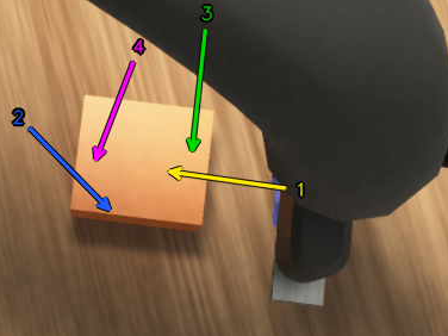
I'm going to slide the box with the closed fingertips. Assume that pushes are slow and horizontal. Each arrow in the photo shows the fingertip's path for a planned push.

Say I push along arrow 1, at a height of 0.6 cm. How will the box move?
It slides along with almost no turn.
